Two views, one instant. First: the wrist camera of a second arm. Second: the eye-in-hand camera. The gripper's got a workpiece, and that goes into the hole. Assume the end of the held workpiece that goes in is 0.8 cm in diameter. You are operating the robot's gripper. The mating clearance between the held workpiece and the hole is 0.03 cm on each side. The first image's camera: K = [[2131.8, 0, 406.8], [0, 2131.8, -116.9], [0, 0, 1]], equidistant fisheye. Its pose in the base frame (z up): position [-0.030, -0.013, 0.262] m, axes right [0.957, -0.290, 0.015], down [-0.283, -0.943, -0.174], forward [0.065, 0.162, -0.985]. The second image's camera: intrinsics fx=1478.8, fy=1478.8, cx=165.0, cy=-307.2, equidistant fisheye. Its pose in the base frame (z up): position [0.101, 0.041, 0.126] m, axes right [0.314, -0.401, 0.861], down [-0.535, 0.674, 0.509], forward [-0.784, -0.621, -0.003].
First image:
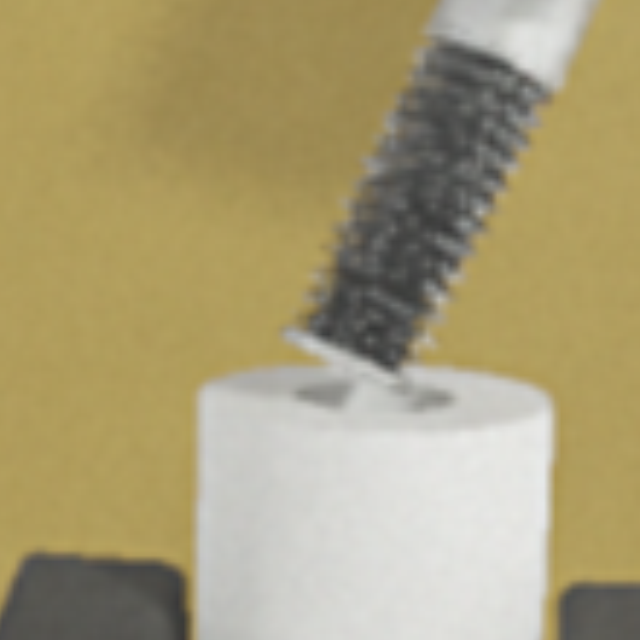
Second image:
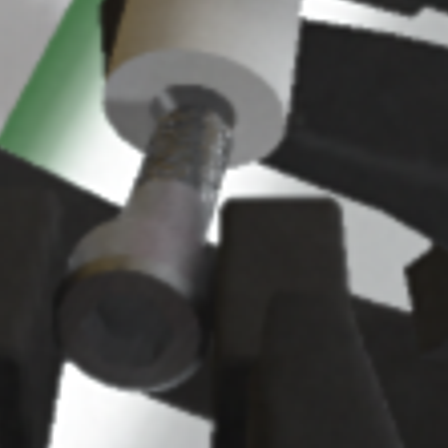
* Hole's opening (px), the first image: (376, 396)
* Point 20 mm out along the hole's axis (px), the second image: (159, 276)

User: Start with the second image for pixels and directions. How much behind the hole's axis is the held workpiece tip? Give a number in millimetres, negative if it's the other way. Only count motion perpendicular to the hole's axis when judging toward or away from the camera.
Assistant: +2.0
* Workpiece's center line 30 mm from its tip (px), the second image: (144, 281)
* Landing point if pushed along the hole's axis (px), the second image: (195, 126)
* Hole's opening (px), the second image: (193, 113)
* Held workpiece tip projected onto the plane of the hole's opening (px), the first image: (342, 399)
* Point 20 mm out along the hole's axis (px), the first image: (387, 18)
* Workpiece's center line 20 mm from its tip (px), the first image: (507, 27)
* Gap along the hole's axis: 1.8 mm
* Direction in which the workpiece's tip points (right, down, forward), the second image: [0.14, -0.10, 0.98]
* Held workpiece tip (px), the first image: (343, 366)

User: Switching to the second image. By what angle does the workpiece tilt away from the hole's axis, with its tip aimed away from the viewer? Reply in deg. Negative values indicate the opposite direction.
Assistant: +27
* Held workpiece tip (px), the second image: (192, 140)
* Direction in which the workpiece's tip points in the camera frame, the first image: [-0.43, 0.87, -0.23]

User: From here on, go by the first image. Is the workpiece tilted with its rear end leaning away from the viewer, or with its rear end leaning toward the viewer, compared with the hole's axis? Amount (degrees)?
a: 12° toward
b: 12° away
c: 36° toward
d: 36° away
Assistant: b

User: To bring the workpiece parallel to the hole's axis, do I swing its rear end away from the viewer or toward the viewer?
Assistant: Toward
